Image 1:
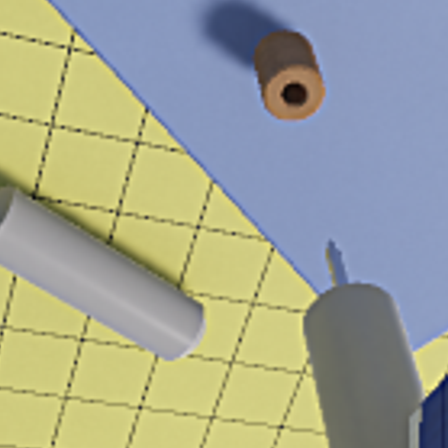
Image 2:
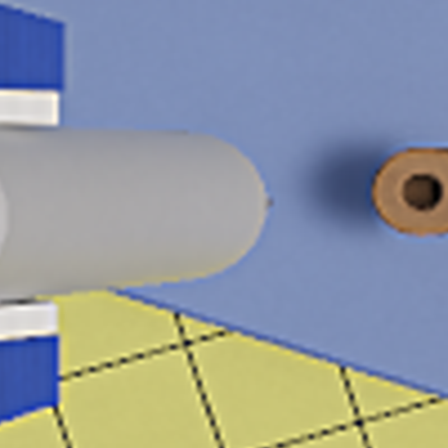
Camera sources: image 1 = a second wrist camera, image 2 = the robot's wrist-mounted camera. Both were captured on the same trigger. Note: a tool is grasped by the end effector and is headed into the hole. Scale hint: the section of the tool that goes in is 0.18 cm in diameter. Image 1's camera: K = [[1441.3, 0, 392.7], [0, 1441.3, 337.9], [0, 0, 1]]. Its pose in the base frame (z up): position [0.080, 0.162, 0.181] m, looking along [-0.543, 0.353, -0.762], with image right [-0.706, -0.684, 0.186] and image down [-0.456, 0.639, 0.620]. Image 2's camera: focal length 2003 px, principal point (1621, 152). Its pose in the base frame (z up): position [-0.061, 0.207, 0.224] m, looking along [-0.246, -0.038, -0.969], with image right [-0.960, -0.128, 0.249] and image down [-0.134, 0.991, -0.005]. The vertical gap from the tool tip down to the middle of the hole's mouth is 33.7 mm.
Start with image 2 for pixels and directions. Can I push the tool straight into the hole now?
Yes. It's lined up and straight, so push it straight in.
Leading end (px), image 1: (329, 240)
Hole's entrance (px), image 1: (294, 94)
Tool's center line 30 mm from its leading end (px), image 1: (375, 413)
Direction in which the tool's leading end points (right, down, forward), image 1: [-0.18, -0.62, 0.76]
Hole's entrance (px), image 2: (420, 191)
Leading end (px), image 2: (271, 201)
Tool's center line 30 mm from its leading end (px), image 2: (78, 209)
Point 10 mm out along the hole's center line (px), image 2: (383, 193)
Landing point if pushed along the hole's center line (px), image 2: (415, 194)
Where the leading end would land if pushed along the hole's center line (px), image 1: (290, 95)

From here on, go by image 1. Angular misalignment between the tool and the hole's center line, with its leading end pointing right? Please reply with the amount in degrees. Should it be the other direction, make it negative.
0
